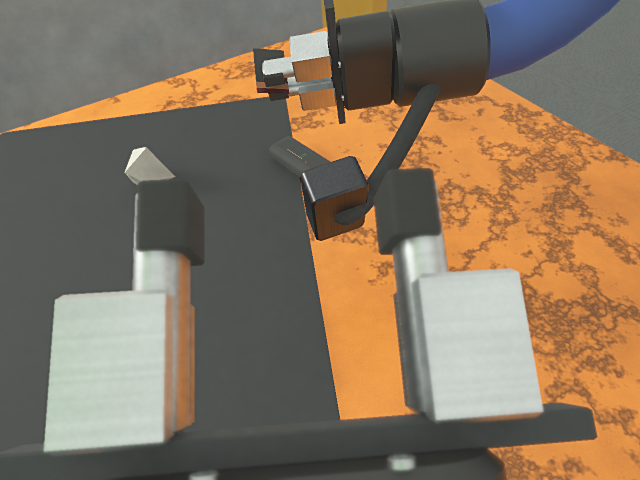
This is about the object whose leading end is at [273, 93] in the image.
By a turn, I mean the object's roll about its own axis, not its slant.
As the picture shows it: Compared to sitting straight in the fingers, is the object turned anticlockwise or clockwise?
clockwise
